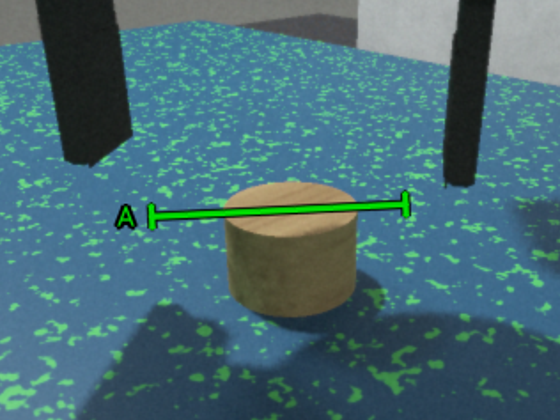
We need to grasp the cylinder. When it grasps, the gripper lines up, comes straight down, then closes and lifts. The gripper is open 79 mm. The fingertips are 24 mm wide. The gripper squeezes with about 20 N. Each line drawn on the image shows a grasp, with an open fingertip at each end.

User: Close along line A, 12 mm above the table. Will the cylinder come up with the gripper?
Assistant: No.
